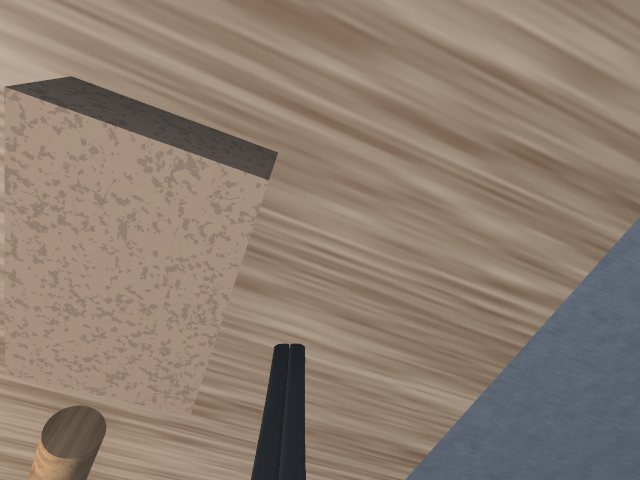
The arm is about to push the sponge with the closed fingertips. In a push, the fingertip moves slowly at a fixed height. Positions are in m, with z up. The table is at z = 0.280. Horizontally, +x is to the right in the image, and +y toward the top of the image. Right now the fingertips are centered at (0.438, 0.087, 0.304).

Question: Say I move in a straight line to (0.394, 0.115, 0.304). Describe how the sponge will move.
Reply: It slides along with almost no turn.
